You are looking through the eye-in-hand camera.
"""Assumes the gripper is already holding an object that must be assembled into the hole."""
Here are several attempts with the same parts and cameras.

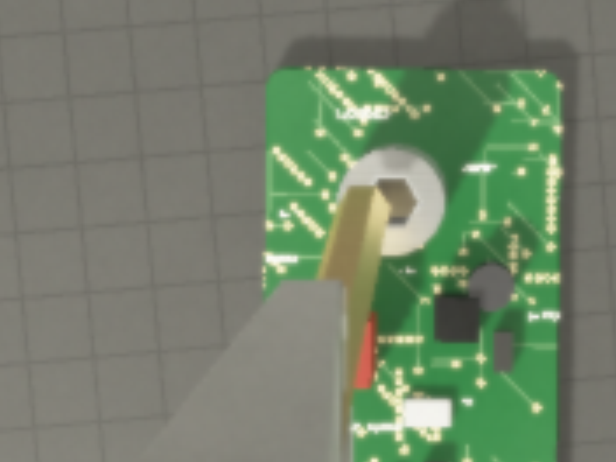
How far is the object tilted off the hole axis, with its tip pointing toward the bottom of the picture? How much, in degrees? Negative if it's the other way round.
-19
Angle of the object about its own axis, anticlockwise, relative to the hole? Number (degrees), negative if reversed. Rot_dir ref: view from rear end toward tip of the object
1

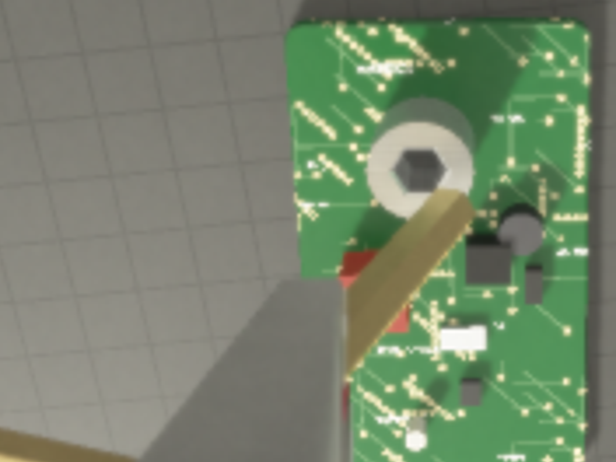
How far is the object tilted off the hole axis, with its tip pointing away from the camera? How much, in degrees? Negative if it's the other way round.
-4
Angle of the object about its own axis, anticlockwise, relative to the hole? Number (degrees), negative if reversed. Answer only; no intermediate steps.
0

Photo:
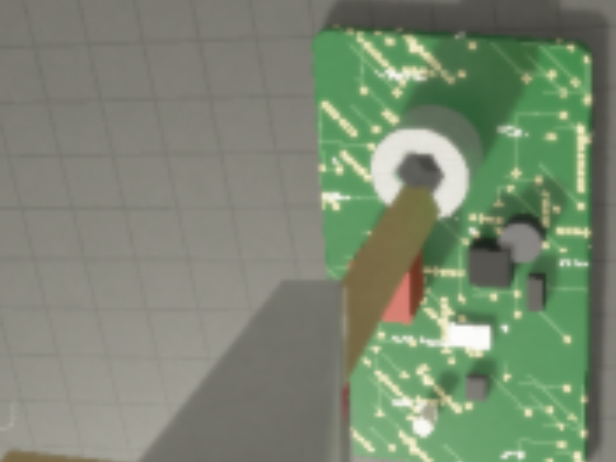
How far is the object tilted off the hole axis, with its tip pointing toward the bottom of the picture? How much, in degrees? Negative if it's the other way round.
0
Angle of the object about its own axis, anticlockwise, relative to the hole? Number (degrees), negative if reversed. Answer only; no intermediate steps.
0

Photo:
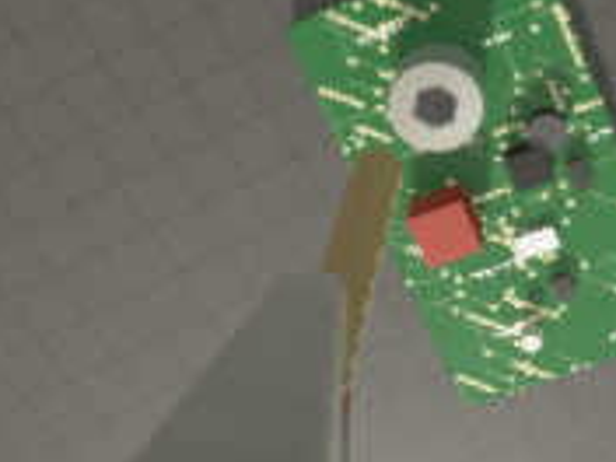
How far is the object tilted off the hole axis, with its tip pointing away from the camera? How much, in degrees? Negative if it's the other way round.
-8
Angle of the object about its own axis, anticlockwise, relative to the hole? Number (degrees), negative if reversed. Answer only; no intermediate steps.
-3
